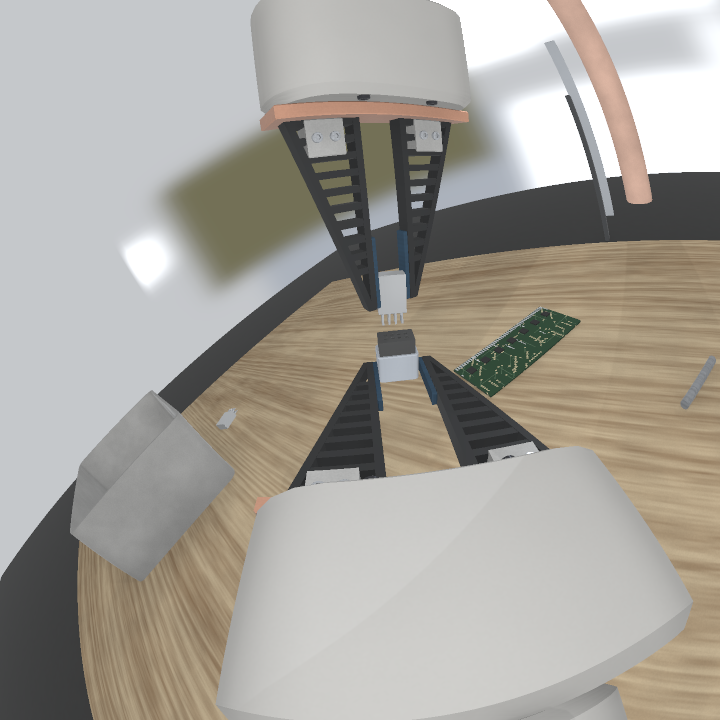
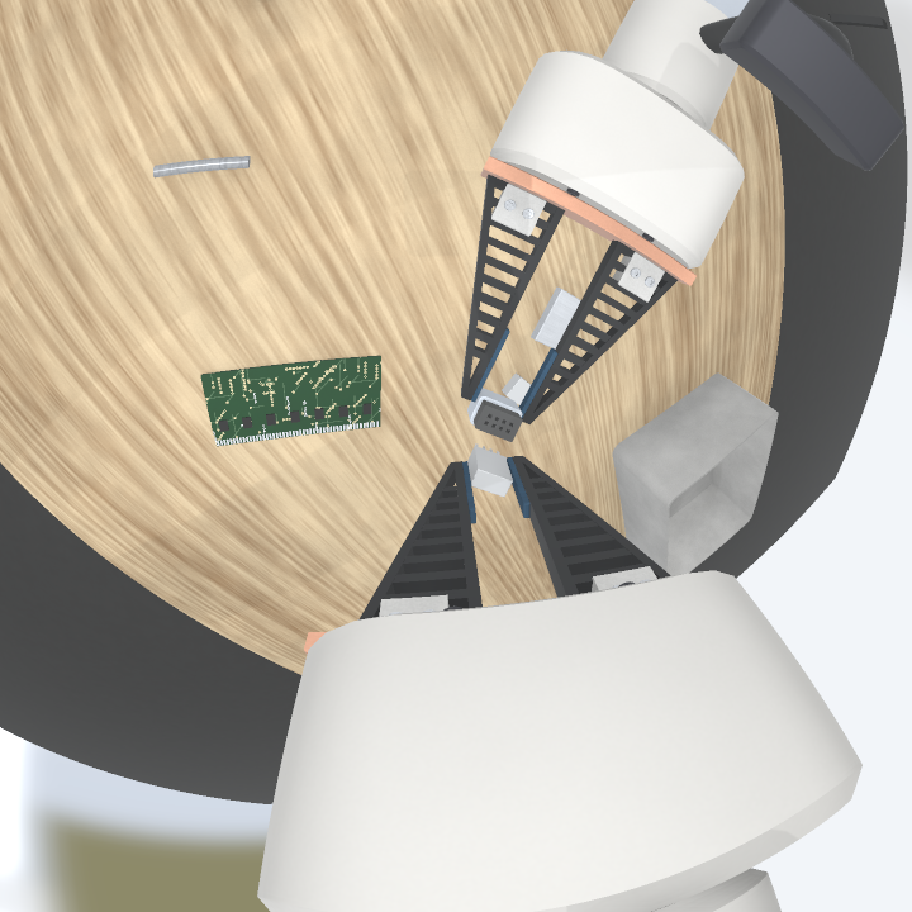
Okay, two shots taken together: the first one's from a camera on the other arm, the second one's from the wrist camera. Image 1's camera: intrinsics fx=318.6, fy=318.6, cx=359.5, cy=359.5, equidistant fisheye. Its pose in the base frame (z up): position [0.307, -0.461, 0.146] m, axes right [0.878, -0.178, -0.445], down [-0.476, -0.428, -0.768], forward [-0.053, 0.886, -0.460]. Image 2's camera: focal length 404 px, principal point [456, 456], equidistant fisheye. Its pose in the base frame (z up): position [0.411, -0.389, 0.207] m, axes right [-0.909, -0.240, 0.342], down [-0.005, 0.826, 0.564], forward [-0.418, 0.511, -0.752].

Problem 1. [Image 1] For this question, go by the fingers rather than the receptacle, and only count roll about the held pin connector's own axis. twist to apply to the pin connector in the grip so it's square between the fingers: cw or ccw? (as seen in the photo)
ccw
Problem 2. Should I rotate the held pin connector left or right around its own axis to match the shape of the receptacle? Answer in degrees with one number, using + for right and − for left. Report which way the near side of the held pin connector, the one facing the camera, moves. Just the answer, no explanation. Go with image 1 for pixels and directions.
-1
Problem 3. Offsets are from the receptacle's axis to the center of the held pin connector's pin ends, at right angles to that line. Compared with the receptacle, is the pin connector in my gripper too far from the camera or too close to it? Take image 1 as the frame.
It's too far from the camera.
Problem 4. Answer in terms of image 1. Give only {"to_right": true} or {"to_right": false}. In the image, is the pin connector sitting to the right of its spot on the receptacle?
{"to_right": false}
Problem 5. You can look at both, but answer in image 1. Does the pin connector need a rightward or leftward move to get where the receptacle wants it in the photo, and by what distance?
Rightward, 1.4 mm
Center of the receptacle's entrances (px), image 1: [395, 336]
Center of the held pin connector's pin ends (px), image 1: [392, 322]
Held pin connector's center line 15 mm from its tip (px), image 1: [391, 297]
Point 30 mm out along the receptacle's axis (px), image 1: [392, 280]
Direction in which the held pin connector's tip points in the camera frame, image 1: [0.08, 0.84, 0.53]
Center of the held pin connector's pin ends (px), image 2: [485, 451]
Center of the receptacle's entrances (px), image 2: [499, 424]
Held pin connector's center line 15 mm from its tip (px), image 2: [488, 467]
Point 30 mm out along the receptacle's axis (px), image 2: [510, 452]
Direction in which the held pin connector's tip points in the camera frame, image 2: [-0.02, -0.44, 0.90]
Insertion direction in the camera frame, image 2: [-0.05, -0.43, 0.90]
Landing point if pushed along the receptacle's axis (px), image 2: [485, 451]
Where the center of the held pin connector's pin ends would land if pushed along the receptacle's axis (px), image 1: [392, 323]
